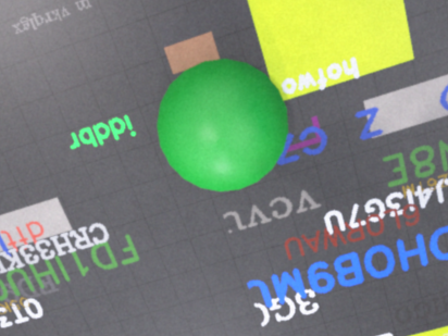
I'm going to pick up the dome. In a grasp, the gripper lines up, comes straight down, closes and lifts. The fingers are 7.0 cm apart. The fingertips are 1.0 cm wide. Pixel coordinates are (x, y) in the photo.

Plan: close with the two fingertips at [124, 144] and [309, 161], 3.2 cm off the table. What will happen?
The fingers miss it, and close on air.
